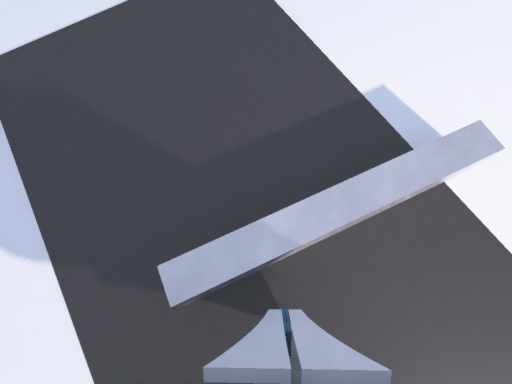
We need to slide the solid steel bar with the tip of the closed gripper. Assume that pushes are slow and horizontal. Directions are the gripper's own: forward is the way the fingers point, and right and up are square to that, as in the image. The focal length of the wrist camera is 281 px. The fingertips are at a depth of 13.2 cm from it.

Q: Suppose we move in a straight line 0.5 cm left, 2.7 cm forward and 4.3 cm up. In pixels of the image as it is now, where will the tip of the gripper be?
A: (272, 213)

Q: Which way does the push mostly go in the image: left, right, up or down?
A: up

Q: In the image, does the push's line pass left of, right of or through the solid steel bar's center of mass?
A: Left of it

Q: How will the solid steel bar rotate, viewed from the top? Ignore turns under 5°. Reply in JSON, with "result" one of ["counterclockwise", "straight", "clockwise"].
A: {"result": "clockwise"}
